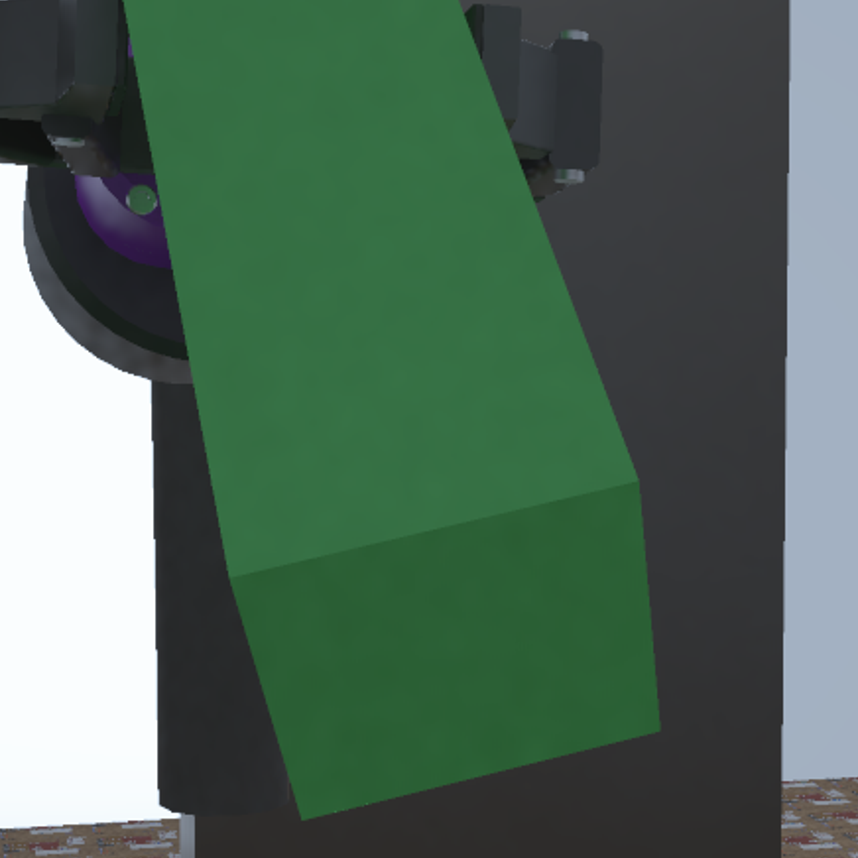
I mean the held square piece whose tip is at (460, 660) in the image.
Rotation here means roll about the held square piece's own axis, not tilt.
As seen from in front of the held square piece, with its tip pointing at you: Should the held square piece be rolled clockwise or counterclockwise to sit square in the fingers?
Clockwise
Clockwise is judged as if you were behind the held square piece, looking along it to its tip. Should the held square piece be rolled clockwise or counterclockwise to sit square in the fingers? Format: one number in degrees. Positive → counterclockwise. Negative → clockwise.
17
